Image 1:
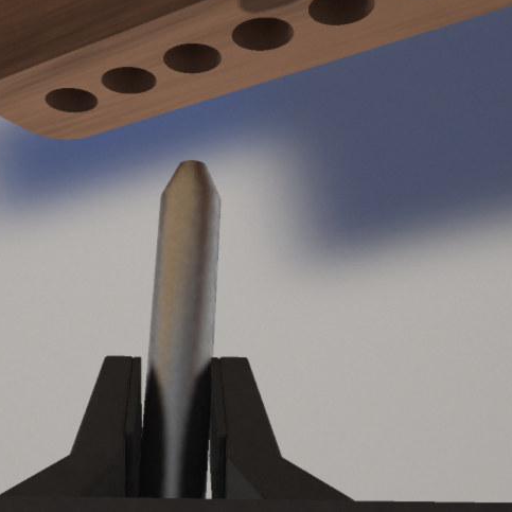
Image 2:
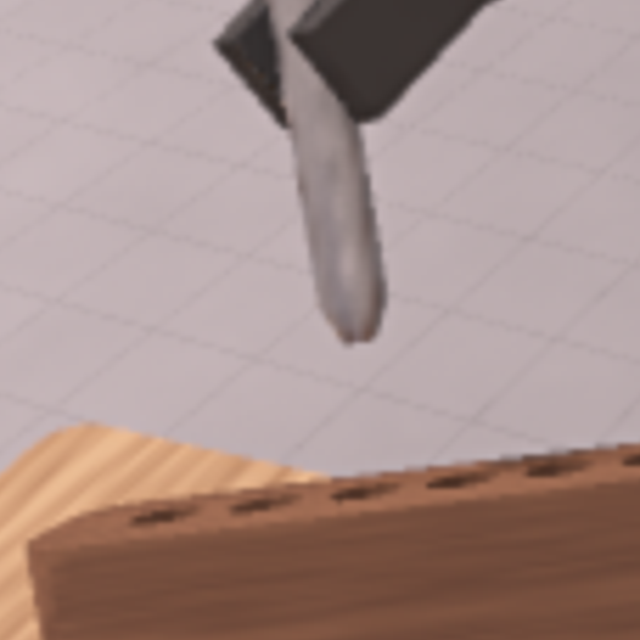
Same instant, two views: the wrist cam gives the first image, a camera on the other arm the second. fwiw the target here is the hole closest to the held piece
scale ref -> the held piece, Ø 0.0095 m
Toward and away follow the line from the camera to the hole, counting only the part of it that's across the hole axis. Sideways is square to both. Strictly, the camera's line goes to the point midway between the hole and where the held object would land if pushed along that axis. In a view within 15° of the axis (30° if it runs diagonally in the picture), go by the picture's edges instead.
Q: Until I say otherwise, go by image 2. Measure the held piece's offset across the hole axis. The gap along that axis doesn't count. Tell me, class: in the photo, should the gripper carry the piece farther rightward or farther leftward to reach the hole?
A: It should carry it farther leftward.

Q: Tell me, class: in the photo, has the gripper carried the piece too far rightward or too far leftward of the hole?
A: It has carried it too far rightward.

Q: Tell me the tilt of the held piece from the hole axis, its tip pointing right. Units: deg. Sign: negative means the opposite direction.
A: 1

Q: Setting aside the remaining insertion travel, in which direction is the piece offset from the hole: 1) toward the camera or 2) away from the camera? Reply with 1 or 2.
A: 2

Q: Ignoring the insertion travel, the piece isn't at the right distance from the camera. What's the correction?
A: Bring it closer to the camera.

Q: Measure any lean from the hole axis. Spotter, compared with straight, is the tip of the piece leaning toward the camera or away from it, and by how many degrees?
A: Toward the camera, 4°

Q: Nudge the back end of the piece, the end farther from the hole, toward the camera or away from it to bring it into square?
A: Toward the camera
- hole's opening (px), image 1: (192, 58)
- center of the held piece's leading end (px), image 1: (192, 166)
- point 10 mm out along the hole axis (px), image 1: (192, 111)
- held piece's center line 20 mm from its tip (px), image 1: (185, 286)
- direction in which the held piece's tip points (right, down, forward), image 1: [0.07, -0.93, 0.36]
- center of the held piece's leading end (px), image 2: (360, 342)
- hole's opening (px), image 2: (365, 492)
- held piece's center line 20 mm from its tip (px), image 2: (337, 202)
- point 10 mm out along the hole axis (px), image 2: (354, 423)
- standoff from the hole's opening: 21.1 mm
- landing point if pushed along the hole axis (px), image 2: (381, 486)
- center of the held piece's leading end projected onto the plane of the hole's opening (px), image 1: (192, 49)

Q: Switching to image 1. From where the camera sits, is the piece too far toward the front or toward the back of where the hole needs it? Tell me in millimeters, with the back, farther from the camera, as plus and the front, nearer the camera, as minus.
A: -3.0 mm
